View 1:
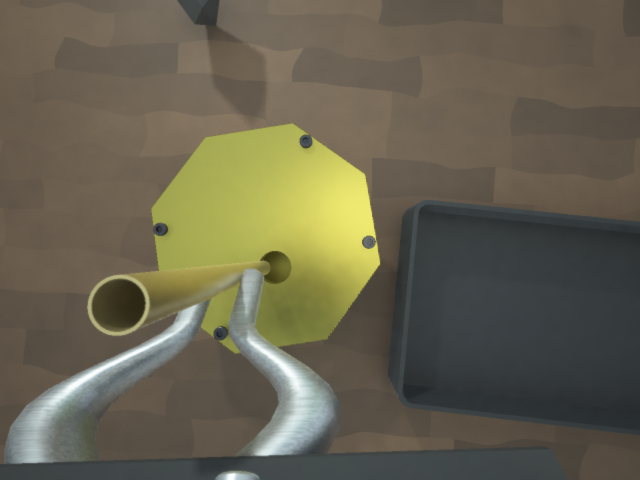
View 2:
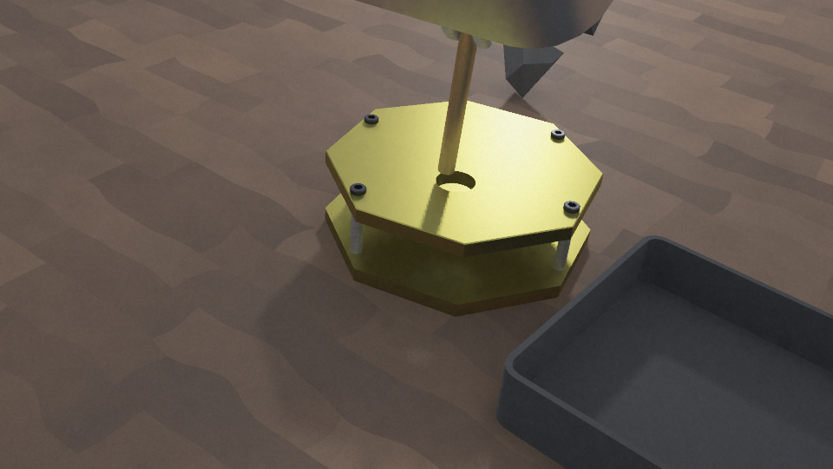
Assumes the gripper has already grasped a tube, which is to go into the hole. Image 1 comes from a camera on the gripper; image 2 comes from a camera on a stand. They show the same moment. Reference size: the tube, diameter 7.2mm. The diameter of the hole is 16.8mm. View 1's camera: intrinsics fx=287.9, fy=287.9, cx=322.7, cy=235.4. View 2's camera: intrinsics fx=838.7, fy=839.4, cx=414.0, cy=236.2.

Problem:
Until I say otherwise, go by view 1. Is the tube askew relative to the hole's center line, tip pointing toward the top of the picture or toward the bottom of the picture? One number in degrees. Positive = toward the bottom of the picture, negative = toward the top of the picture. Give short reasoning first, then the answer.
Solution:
Tip at (263, 268)
50 mm back along its center line: (237, 274)
If it were straight, that would be at (228, 276)
The difference has a component of 1.9 px toward the top of the picture
At about 3.14 px/mm, that's 1.9 / 3.14 = 0.6 mm
Its back end leans asin(0.6 / 50) = 1° that way, so its tip points toward the bottom of the picture
So: 1
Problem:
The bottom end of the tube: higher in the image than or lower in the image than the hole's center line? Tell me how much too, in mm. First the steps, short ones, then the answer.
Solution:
Tip at (263, 268), hole at (274, 267)
Gap along the axis ≈ 3.5 mm
Pushed straight in, it lands at (264, 267)
Its miss has a component of 0.2 px toward the bottom of the picture
Scale that way ≈ 1.99 px/mm
Offset = 0.2 / 1.99 = 0.1 mm
So: lower, 0.1 mm
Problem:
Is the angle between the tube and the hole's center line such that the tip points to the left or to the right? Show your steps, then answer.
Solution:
Tip at (263, 268)
50 mm back along its center line: (237, 274)
If it were straight, that would be at (228, 276)
The difference has a component of 9.1 px to the right
At about 3.11 px/mm, that's 9.1 / 3.11 = 2.9 mm
Its back end leans asin(2.9 / 50) = 3° that way, so its tip points to the left
So: left
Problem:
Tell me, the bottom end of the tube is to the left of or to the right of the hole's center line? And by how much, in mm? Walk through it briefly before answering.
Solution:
Tip at (263, 268), hole at (274, 267)
Gap along the axis ≈ 3.5 mm
Pushed straight in, it lands at (264, 267)
Its miss has a component of 10.1 px to the left
Scale that way ≈ 1.97 px/mm
Offset = 10.1 / 1.97 = 5.1 mm
So: left, 5.1 mm
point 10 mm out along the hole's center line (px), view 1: (271, 268)
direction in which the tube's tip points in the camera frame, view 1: [-0.05, 0.07, 1.00]
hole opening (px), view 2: (455, 181)
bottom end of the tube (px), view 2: (446, 170)
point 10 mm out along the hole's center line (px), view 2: (458, 160)
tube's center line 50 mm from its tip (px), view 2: (464, 60)
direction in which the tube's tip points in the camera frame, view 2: [-0.12, 0.79, 0.60]
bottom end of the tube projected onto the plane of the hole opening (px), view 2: (445, 177)
